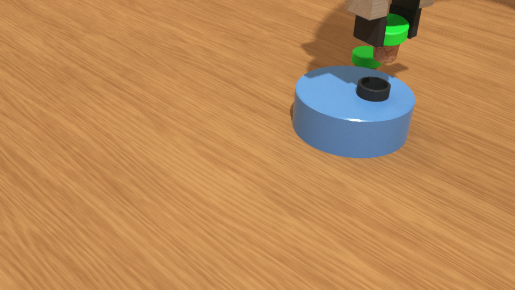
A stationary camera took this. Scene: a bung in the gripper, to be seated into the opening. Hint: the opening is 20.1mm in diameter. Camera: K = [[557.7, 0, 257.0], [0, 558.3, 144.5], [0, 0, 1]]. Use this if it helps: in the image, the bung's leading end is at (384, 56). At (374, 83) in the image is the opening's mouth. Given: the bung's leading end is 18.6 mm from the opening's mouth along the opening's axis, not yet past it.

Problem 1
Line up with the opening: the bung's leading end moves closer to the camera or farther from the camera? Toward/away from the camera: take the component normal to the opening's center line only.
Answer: closer
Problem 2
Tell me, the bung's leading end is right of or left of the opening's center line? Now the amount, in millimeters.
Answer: 4 mm right
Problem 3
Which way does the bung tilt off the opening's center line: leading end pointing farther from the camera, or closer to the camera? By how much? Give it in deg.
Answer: 12° farther
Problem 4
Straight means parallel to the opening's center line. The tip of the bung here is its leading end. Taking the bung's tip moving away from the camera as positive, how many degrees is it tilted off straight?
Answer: 12°
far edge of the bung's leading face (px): (385, 50)
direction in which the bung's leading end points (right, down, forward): [0.04, 0.72, 0.69]
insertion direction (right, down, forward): [-0.04, 0.84, 0.54]
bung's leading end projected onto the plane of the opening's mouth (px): (380, 80)
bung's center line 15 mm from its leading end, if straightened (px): (387, 37)
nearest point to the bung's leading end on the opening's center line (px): (378, 60)
